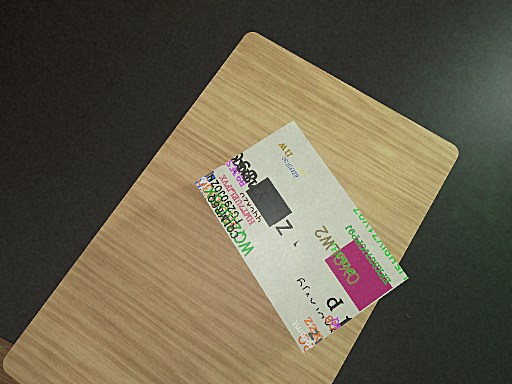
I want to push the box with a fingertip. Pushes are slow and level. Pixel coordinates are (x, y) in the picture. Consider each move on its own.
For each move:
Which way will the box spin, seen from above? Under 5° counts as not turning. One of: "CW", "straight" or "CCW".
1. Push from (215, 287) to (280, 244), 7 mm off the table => straight
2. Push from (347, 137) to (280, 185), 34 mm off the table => CCW
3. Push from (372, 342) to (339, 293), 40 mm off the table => straight
